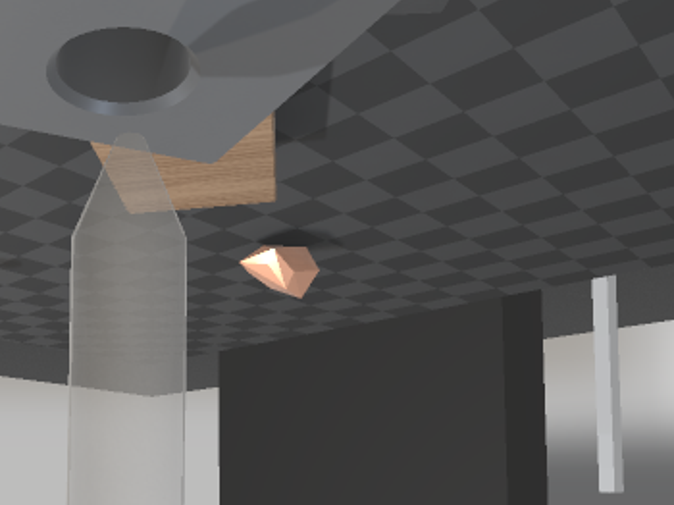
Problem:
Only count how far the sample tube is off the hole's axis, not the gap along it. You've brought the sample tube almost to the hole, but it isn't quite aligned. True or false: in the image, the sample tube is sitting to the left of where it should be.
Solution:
False
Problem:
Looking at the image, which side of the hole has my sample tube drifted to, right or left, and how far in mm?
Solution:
Right, 1 mm
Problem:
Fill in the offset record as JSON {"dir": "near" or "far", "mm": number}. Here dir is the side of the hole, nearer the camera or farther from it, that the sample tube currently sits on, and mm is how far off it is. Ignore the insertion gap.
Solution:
{"dir": "far", "mm": 2}
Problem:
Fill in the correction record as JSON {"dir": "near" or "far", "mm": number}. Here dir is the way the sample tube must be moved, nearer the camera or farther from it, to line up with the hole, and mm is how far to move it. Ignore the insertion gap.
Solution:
{"dir": "near", "mm": 2}
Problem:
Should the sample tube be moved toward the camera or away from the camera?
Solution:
toward the camera
